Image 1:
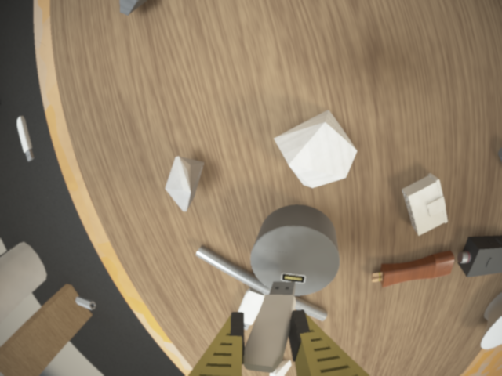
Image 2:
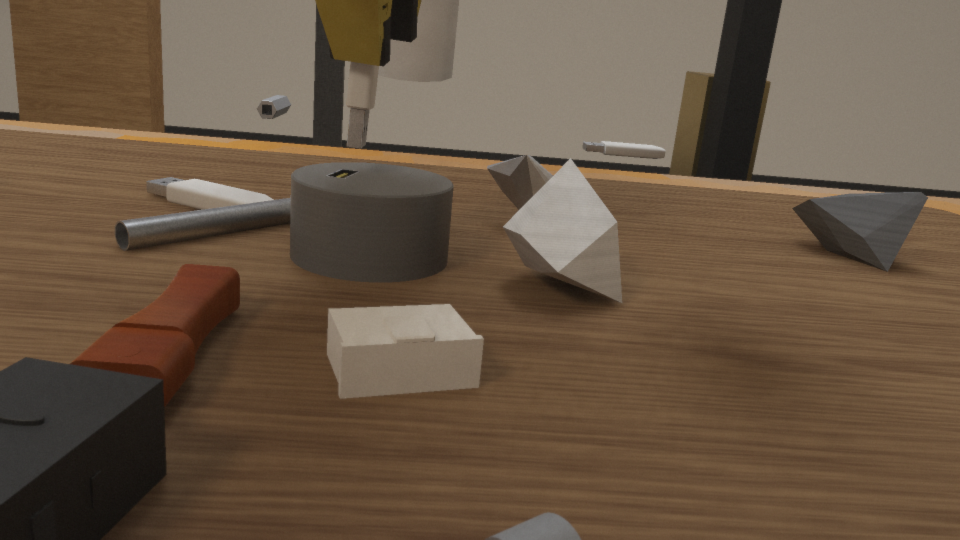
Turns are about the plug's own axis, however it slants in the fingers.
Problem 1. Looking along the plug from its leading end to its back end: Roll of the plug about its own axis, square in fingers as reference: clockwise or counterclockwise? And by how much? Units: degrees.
clockwise, 13°

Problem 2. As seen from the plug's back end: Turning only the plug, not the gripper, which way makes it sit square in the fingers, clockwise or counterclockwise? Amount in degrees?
clockwise, 13°

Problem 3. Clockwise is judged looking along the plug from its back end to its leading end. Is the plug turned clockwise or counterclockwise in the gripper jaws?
counterclockwise

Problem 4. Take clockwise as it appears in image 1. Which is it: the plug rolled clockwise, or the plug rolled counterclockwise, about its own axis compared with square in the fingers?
counterclockwise
